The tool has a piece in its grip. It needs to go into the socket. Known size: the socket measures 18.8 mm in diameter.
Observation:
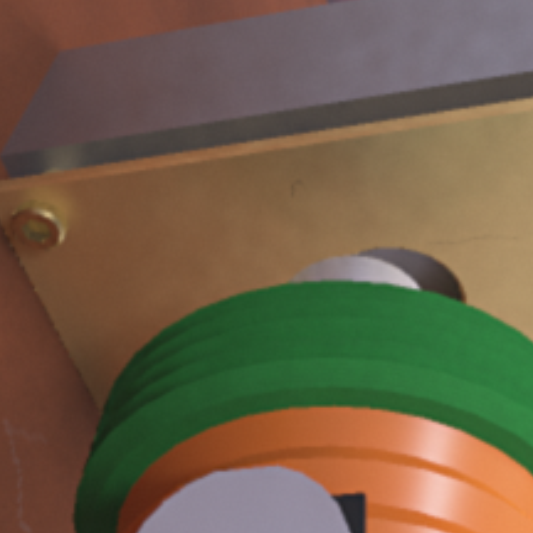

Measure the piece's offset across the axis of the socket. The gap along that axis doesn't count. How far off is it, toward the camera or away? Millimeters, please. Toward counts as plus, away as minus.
+13.9 mm

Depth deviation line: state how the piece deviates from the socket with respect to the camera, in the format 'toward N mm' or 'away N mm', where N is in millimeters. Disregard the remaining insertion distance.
toward 13.9 mm

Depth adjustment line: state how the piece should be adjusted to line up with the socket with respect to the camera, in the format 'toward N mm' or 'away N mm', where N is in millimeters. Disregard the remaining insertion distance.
away 13.9 mm

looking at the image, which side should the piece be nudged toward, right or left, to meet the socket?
right

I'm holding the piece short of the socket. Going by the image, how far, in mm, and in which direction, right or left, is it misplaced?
4.3 mm, left

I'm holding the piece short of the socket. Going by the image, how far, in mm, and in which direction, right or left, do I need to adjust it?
4.3 mm, right

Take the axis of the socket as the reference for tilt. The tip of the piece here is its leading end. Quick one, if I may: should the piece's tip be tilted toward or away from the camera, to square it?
Toward
